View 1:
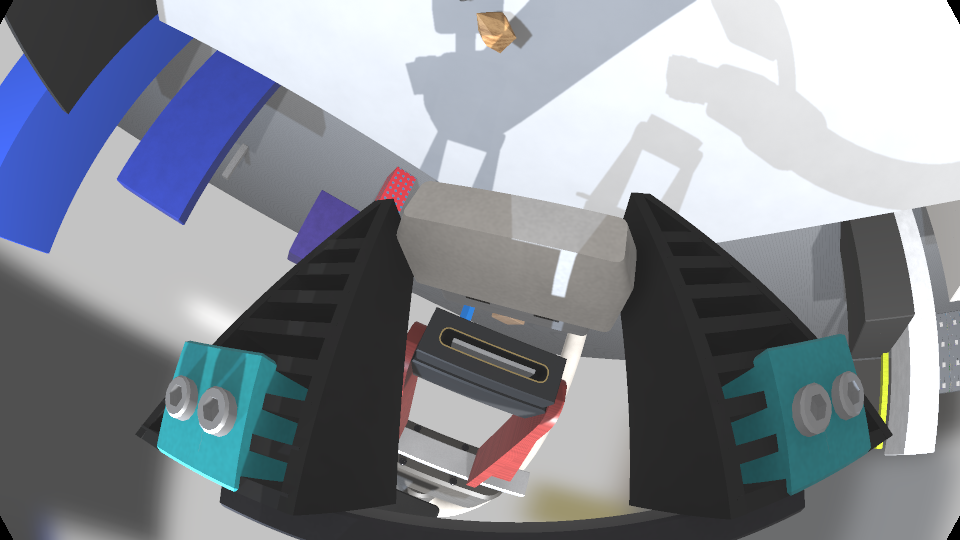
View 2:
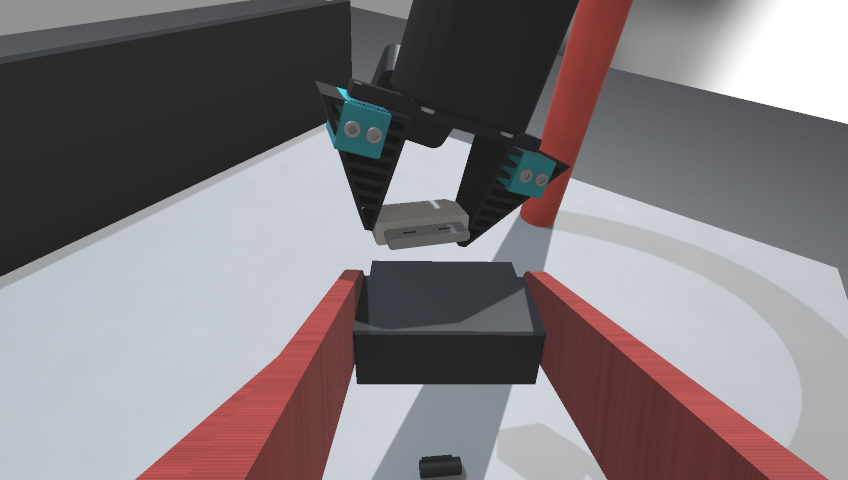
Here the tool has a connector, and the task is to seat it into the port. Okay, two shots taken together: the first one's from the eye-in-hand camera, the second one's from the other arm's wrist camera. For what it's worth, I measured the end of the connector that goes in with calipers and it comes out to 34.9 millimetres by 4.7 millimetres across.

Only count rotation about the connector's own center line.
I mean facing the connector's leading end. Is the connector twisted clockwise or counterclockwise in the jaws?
counterclockwise
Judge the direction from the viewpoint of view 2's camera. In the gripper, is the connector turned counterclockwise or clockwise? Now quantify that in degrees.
18 degrees counterclockwise
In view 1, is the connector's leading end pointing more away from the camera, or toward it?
away
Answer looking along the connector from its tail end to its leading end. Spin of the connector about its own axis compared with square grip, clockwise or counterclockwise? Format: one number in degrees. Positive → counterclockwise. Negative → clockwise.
-18
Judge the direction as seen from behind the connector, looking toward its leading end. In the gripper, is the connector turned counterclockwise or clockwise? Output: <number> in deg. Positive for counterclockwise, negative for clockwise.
-18
